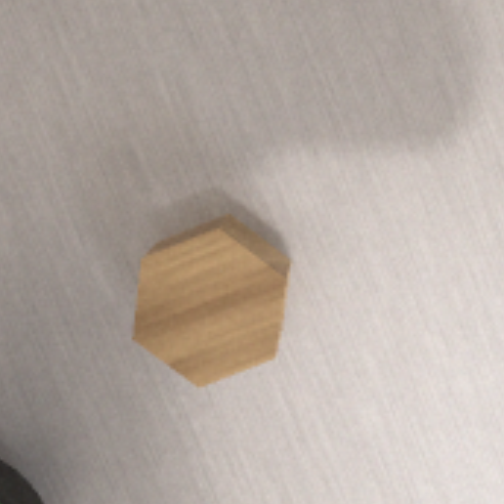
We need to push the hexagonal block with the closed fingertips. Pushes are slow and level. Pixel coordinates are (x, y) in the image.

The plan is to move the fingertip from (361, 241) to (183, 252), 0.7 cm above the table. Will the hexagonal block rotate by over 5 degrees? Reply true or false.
true
